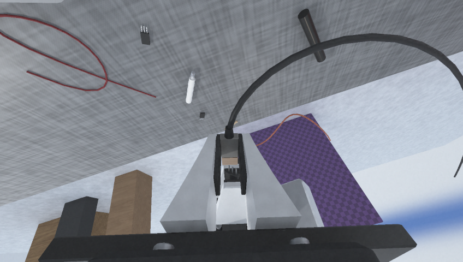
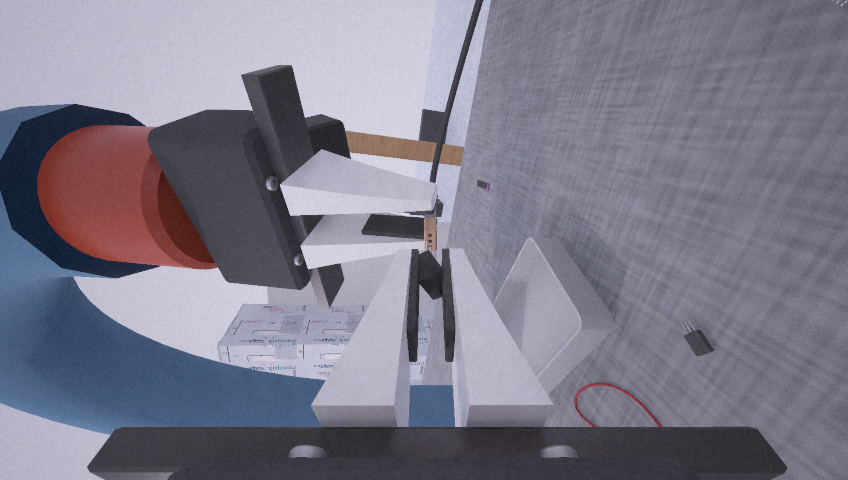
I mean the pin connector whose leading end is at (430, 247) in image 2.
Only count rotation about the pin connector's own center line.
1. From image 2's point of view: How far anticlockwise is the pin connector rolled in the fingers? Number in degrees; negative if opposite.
30
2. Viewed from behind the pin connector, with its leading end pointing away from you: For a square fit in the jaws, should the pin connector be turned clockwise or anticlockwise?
Clockwise
